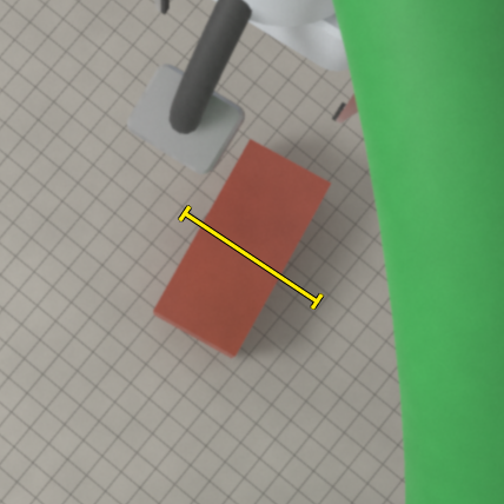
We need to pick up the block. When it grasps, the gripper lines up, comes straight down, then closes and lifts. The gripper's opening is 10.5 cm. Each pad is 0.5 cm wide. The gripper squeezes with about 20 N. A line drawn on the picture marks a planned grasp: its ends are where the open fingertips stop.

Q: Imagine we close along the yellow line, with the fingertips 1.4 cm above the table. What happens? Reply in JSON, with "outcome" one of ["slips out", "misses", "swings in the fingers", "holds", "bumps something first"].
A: {"outcome": "holds"}
